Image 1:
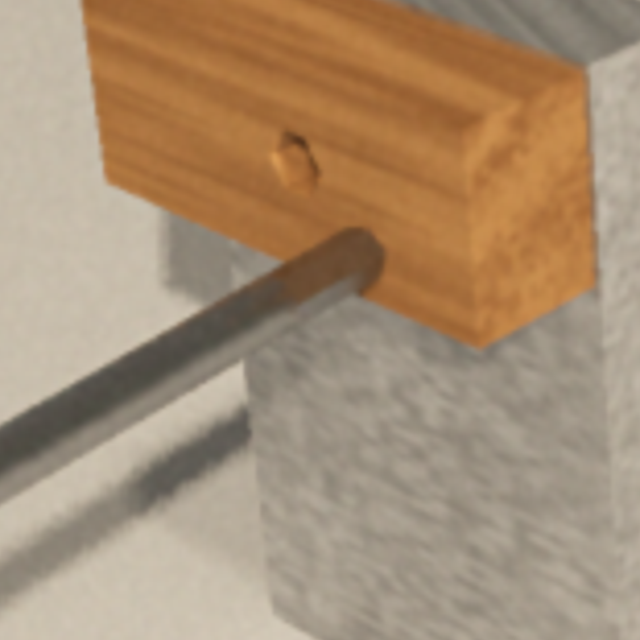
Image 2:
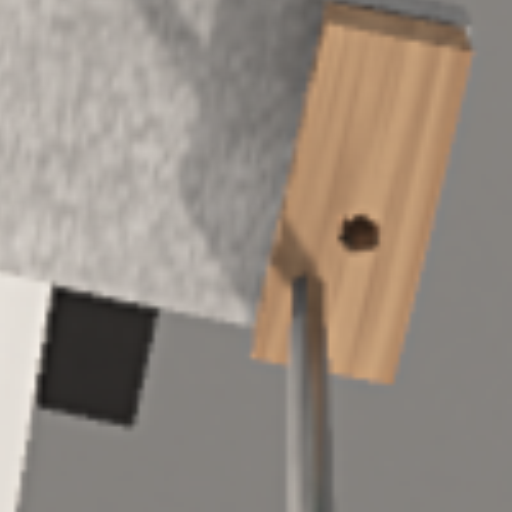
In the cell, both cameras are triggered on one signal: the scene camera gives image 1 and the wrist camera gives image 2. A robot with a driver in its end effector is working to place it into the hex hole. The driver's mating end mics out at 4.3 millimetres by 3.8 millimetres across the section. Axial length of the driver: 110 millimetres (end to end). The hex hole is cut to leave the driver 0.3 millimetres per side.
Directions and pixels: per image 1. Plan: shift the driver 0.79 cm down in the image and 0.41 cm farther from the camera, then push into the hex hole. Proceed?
No. That move goes the wrong way. Tilt the driver's rear end 3° up in the image and 9° farther from the camera, pivoting on its tip. Twist it 12° clockwise, as seen from its rear end. Shift the driver 0.79 cm up in the image and 0.41 cm farther from the camera. Then slide it straight in.
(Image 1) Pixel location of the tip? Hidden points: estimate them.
[366, 251]
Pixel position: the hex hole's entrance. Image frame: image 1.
[294, 163]
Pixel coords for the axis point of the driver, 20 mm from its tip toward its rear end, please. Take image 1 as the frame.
[174, 363]
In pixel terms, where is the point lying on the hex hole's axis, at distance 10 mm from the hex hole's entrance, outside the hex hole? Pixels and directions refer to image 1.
[186, 213]
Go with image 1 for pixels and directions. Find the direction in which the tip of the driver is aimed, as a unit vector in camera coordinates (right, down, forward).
[0.53, -0.33, 0.78]
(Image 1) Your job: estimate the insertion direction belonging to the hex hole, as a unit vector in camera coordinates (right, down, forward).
[0.66, -0.34, 0.67]
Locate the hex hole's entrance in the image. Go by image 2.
[358, 233]
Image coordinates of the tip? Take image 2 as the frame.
[307, 286]
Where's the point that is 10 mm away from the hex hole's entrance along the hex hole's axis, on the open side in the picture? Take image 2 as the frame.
[360, 262]
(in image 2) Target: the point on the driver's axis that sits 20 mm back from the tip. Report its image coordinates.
[309, 377]
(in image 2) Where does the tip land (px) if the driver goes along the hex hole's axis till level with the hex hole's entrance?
[307, 285]
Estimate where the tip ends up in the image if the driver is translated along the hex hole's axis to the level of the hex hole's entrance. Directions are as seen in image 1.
[370, 248]
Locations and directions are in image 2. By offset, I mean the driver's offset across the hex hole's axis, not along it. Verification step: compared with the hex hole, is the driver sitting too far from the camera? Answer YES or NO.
YES
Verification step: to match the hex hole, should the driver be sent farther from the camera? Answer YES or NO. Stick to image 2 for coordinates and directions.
NO
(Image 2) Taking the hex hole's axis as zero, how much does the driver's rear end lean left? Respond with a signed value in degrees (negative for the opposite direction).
0
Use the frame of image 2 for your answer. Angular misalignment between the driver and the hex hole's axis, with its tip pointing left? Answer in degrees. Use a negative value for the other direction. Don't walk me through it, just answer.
0
